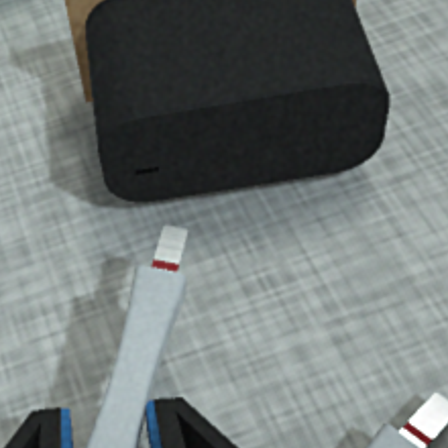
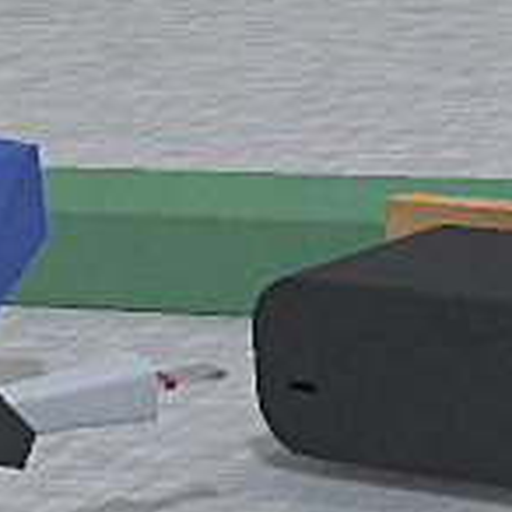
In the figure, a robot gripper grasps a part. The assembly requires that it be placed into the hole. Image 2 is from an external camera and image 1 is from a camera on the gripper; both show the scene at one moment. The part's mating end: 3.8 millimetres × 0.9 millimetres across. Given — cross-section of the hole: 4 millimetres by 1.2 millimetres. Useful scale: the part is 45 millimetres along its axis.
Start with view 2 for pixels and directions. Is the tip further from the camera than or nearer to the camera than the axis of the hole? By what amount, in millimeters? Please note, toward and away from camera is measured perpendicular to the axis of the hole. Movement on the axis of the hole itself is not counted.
5.2 mm nearer
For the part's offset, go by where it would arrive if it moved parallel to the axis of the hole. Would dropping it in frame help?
Yes
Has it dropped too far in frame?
No
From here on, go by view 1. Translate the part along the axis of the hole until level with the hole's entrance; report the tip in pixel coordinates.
[161, 140]
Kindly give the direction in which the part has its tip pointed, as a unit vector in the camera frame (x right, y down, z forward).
[0.30, -0.81, 0.51]
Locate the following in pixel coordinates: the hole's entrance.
[147, 171]
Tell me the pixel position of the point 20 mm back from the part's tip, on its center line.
[143, 340]
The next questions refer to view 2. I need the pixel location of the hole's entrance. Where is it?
[302, 387]
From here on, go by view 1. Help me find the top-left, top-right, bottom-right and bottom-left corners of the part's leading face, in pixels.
[165, 224], [186, 228], [186, 231], [165, 227]
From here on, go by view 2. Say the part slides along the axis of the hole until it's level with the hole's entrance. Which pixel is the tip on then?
[318, 333]
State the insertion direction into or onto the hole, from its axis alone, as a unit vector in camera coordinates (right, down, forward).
[0.71, -0.20, 0.67]
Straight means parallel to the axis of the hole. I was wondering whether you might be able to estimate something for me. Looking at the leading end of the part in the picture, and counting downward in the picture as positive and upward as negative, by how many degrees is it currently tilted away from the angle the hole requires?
+7.3°
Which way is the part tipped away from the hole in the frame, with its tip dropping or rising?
dropping
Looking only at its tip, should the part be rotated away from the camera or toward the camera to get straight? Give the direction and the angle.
Away from the camera, 19.3°
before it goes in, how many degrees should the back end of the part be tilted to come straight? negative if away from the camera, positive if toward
+19.3°
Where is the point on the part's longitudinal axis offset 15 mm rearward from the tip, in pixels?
[102, 393]
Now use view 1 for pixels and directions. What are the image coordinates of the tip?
[176, 228]
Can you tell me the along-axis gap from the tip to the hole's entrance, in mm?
18.2
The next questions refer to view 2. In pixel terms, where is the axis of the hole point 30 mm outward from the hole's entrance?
[135, 449]
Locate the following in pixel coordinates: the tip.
[219, 369]
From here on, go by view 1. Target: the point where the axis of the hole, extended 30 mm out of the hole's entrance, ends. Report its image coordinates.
[169, 320]
